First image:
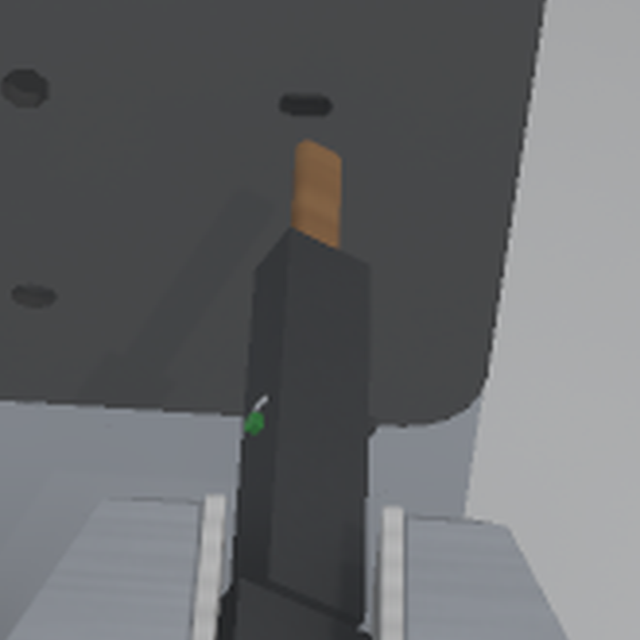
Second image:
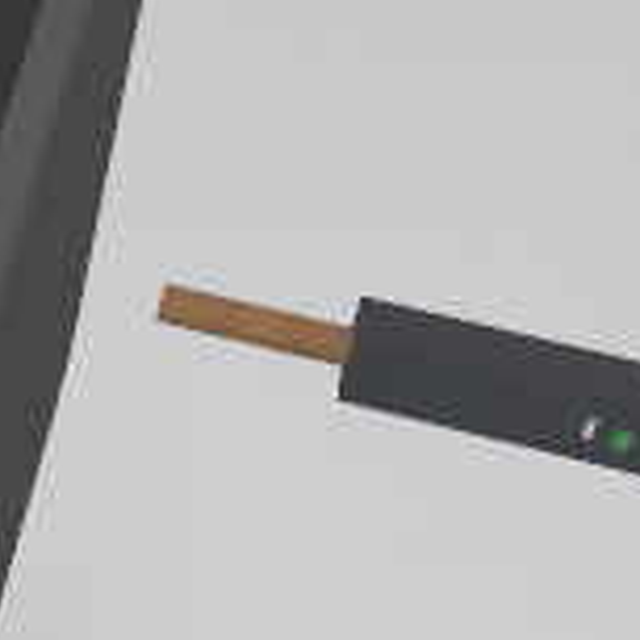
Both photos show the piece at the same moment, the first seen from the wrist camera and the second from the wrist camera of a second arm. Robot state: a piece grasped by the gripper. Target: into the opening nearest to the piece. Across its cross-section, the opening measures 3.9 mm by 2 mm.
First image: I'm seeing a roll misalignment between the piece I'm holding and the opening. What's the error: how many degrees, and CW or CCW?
29° CW
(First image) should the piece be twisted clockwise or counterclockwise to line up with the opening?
counterclockwise
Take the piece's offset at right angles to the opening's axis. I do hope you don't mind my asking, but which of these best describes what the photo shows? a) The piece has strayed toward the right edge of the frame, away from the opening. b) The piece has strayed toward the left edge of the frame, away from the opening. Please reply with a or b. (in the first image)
a
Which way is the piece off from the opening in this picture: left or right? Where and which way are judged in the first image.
right
